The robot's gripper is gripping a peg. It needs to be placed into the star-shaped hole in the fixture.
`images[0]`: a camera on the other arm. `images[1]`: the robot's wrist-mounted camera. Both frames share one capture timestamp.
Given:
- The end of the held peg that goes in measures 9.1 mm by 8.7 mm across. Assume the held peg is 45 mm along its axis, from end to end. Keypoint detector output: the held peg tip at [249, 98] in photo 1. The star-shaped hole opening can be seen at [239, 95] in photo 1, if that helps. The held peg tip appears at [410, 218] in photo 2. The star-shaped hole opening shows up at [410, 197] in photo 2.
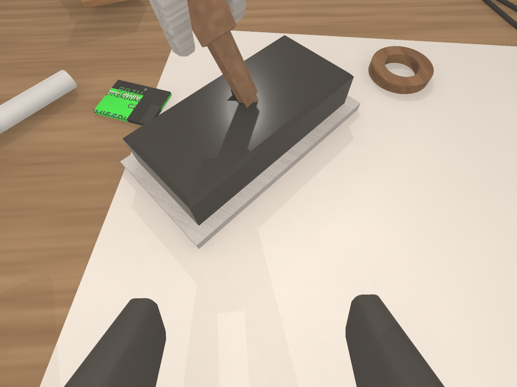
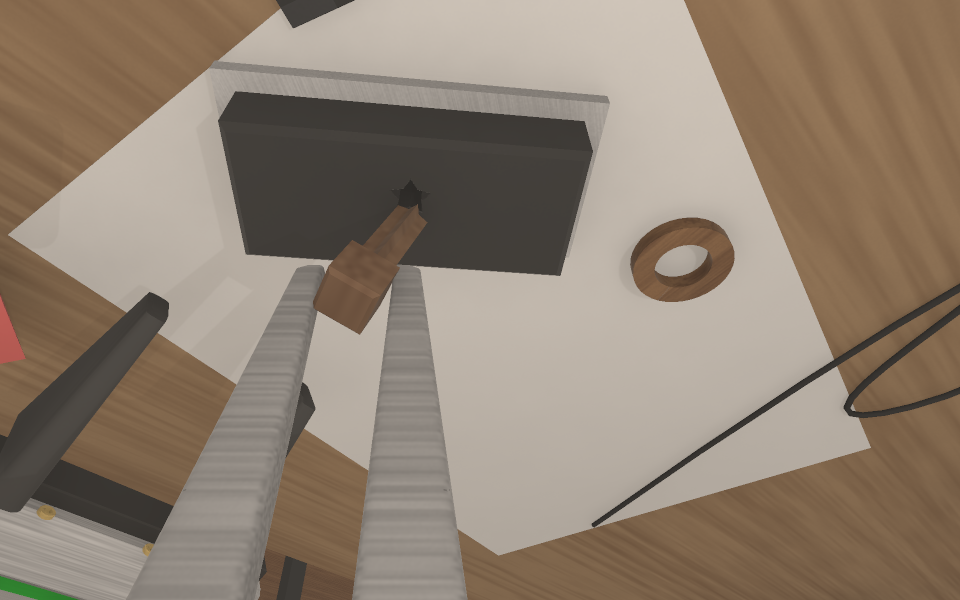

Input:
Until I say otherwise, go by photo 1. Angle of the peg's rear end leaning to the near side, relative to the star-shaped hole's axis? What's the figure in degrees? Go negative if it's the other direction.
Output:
1.0
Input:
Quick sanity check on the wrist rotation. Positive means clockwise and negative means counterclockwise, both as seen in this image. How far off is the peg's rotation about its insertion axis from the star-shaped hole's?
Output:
20.6°
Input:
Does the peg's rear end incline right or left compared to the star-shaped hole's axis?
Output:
Left
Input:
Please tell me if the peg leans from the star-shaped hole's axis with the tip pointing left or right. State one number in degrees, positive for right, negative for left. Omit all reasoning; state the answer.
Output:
18.8
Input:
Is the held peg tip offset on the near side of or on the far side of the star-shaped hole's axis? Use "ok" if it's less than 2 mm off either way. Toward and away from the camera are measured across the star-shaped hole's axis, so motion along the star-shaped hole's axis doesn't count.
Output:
Near side
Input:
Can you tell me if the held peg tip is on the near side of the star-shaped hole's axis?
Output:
Yes
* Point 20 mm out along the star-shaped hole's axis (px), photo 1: [236, 52]
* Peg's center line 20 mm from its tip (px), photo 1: [229, 58]
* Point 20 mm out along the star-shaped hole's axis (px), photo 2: [404, 245]
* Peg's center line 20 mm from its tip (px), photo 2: [384, 250]
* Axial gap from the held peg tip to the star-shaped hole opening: 1.7 mm
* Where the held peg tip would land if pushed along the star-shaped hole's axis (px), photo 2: [411, 214]
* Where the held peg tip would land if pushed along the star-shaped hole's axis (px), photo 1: [249, 102]
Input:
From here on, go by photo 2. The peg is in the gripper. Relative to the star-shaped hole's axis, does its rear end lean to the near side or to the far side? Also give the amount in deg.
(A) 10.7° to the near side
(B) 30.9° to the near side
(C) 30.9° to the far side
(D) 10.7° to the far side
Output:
A
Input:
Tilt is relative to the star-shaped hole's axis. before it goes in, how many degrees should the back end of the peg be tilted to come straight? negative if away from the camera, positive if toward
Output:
-10.7°
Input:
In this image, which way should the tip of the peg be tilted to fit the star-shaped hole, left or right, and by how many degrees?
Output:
Left, 15.5 degrees
